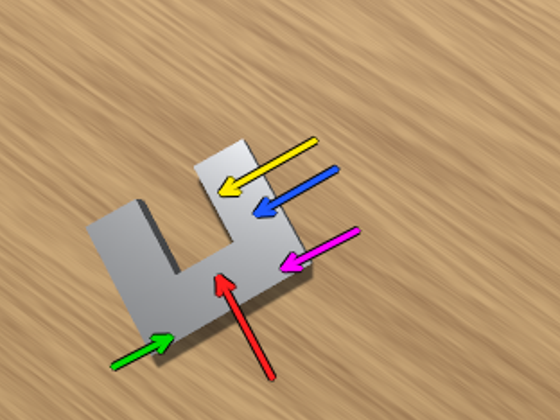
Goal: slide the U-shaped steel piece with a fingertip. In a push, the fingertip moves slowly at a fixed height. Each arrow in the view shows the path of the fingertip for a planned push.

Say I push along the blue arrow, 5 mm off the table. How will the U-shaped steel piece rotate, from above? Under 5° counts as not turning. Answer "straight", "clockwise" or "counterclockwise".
straight
